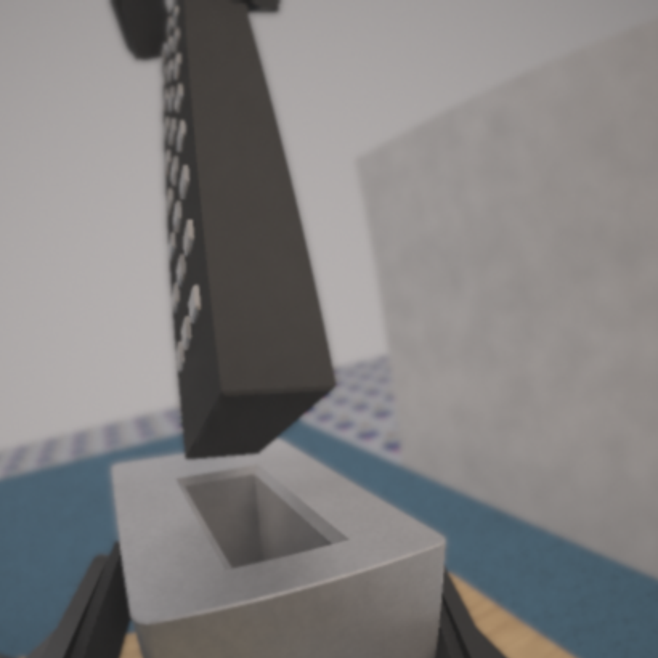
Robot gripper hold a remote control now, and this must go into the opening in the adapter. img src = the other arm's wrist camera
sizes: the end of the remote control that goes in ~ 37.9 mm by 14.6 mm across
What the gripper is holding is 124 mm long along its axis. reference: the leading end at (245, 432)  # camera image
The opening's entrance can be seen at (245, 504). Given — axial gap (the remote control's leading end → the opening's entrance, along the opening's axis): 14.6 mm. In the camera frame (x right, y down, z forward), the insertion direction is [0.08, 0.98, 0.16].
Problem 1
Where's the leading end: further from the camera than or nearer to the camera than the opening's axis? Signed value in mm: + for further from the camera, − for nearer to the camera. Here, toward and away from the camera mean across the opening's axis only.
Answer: -6.7
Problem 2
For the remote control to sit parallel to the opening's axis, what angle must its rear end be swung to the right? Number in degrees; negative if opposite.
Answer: 2
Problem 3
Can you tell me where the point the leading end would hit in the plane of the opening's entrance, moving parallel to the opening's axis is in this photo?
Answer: (254, 519)
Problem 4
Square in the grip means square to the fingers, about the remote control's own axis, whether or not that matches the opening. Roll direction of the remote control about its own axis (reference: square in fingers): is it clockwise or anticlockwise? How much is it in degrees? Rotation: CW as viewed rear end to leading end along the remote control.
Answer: clockwise, 34°
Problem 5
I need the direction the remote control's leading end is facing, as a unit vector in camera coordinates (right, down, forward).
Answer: [0.14, 0.94, -0.31]
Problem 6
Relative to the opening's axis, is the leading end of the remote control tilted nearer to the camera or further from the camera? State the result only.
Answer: nearer
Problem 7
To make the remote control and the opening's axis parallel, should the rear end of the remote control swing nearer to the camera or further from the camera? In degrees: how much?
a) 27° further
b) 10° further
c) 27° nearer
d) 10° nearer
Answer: c
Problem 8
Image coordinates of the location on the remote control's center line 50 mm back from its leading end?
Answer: (213, 183)
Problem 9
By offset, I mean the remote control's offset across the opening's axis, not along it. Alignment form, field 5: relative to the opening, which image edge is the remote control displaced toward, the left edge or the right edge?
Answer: Right edge
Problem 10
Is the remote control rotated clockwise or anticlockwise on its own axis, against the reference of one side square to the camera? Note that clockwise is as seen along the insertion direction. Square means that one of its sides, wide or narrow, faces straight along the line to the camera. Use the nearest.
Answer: anticlockwise
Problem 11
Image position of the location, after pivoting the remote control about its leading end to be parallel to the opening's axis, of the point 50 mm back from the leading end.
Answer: (220, 112)
